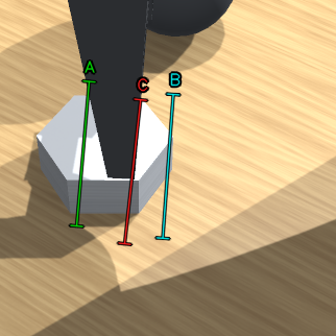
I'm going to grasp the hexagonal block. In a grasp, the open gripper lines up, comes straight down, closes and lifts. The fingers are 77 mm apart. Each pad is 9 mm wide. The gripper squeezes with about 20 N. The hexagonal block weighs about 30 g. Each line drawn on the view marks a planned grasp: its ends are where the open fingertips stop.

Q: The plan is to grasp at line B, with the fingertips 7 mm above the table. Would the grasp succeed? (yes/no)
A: no
